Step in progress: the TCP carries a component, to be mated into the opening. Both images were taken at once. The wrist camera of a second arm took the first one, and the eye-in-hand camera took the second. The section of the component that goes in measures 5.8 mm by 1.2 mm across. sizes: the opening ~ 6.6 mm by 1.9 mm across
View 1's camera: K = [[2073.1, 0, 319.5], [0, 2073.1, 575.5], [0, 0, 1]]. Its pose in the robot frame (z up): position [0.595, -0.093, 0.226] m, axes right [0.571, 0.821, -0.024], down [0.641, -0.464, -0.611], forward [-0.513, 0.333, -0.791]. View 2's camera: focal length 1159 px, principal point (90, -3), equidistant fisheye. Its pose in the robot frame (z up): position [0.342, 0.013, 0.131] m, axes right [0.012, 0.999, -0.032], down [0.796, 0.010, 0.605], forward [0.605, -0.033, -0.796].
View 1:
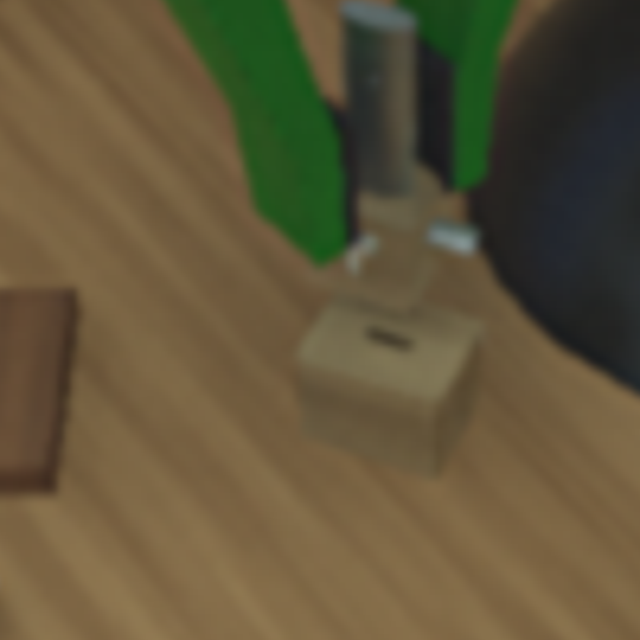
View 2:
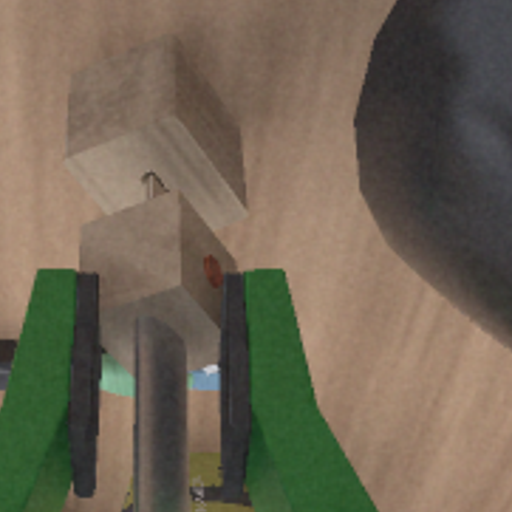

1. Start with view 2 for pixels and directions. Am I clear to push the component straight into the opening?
Not yet. Move the component 3 mm farther from the camera. Then slide it straight in.
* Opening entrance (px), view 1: (389, 339)
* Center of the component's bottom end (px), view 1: (377, 312)
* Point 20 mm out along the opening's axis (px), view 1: (390, 223)
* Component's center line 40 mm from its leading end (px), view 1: (377, 60)
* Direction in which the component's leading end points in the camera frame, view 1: [0.02, 0.61, 0.79]
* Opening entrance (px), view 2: (158, 189)
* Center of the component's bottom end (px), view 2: (159, 190)
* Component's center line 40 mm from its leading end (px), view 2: (162, 492)
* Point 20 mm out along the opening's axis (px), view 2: (159, 322)
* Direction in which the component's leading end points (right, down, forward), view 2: [0.03, -0.61, 0.79]
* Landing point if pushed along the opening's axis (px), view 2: (159, 174)
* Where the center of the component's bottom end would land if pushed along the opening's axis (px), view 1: (378, 327)
